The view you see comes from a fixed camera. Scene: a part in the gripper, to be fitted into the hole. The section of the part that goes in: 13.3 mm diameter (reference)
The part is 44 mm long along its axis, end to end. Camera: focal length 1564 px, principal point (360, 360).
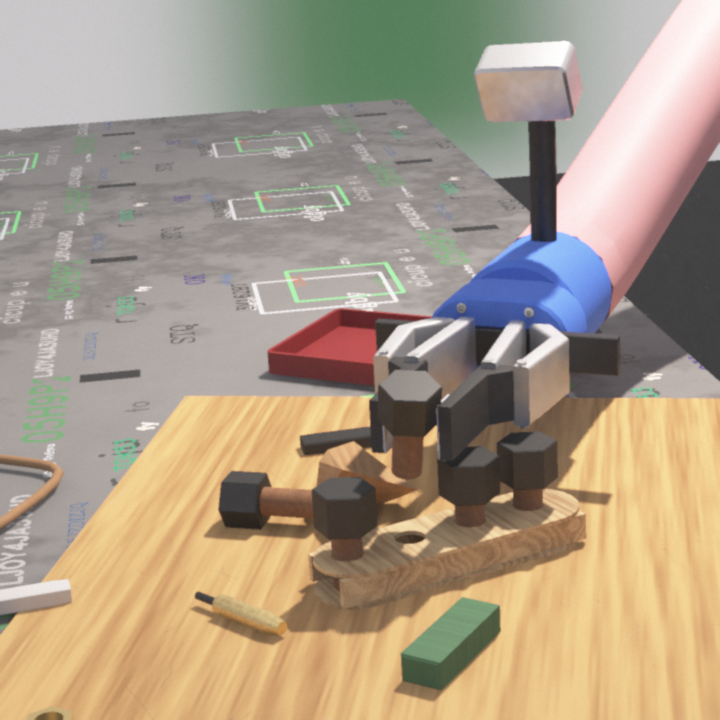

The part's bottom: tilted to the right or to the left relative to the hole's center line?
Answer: left
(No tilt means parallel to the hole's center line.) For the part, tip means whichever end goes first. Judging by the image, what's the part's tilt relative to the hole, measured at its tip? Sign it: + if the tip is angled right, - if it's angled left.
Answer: -4.2°
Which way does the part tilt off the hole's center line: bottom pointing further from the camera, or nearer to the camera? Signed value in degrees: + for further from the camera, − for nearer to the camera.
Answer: 14.9
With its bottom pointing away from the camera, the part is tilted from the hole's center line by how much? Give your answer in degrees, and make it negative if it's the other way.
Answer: 14.9
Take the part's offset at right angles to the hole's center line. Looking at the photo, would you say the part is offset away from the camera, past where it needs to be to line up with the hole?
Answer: Yes
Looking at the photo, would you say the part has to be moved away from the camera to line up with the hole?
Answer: No
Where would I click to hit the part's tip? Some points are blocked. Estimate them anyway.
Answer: (406, 470)
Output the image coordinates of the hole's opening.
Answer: (410, 537)
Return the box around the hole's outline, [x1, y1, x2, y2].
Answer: [394, 530, 425, 544]
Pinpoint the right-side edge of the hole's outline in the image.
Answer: (426, 536)
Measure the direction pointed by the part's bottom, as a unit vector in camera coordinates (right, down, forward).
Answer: [-0.02, 0.84, 0.55]
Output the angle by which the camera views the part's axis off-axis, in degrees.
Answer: 52.7°
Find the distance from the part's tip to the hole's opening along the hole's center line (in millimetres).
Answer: 25.4 mm
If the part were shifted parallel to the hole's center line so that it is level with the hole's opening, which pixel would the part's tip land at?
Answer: (409, 524)
